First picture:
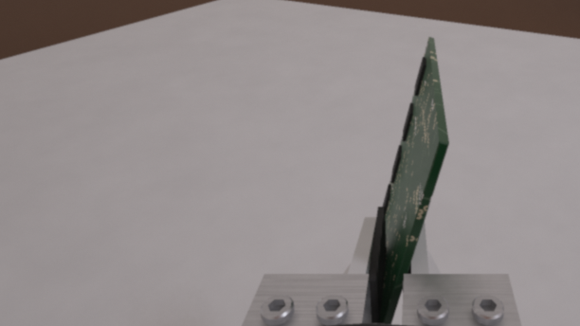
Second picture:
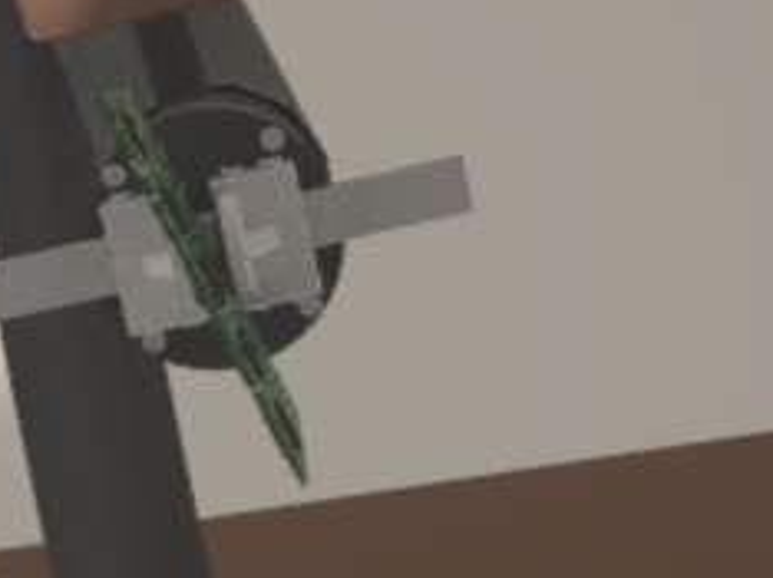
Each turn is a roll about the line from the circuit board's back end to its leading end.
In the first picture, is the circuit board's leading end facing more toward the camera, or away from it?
Away
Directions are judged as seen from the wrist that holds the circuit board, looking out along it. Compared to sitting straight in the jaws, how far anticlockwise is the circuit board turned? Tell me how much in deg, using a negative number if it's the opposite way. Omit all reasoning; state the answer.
-14.5
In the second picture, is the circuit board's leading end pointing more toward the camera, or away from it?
Toward
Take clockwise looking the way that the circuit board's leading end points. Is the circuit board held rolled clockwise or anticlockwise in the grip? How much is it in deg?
Clockwise, 14.5°
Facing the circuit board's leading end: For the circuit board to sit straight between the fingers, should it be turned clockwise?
Yes
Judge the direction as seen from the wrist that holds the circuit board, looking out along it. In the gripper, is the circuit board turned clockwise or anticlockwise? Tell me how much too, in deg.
Clockwise, 14.5°
